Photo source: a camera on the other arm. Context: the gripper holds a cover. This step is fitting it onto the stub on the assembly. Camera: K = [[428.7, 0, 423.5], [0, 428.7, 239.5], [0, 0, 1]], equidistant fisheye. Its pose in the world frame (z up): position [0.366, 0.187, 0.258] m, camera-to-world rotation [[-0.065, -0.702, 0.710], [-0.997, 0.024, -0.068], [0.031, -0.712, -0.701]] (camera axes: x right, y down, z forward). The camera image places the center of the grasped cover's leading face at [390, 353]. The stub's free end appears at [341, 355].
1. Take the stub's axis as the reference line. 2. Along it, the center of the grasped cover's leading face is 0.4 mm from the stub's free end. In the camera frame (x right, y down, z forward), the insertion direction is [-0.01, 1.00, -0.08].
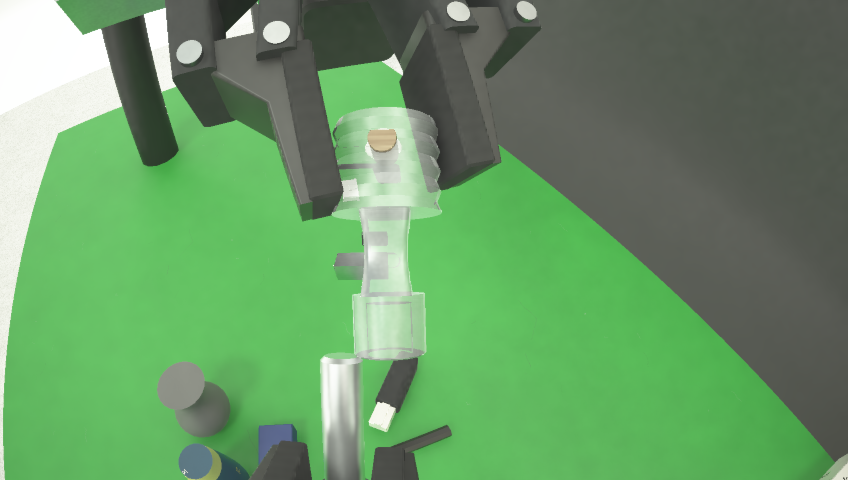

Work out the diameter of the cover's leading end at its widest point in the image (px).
72 px
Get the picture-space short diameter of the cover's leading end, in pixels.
13 px
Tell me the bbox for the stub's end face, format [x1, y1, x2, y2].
[324, 352, 358, 359]
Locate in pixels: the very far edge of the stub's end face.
[342, 352]
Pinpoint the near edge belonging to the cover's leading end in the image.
[392, 360]
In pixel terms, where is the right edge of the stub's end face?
[358, 356]
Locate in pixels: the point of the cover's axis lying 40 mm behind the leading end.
[385, 145]
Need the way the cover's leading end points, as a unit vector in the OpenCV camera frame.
[0.03, 1.00, -0.07]
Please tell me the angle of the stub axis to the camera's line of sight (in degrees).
78.8°
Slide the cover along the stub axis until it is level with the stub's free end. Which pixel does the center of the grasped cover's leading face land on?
[390, 355]
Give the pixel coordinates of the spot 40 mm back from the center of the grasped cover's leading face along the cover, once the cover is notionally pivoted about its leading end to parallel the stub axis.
[393, 145]
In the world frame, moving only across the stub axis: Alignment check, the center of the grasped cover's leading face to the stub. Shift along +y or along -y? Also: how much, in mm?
+y, 9.2 mm
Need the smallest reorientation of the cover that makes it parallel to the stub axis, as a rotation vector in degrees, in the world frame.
[1, 0, -2]
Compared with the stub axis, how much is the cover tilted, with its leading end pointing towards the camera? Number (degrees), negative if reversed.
0.0
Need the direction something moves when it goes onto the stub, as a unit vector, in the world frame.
[-0.75, 0.04, -0.66]
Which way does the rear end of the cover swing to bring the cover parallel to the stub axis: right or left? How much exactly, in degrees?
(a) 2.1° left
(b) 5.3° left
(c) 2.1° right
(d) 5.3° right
c
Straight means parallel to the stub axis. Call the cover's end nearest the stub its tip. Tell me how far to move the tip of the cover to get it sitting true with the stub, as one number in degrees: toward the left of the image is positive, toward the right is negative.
2.1°
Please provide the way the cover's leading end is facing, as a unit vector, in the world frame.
[-0.75, 0.00, -0.66]
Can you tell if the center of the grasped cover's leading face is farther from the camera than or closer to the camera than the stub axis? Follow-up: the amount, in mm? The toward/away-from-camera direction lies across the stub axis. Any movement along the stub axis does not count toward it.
Farther, 0.6 mm
